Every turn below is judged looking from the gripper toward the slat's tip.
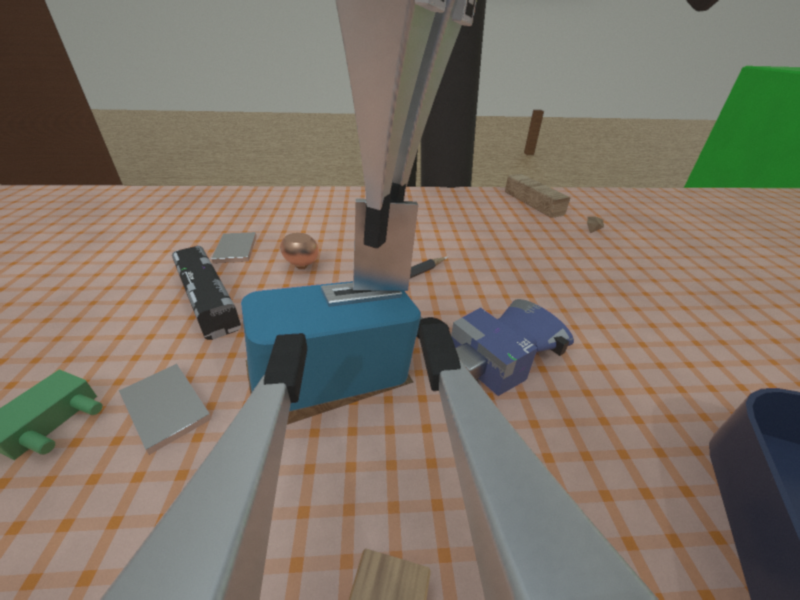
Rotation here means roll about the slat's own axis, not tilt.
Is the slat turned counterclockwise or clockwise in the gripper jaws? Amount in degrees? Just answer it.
Counterclockwise, 30°
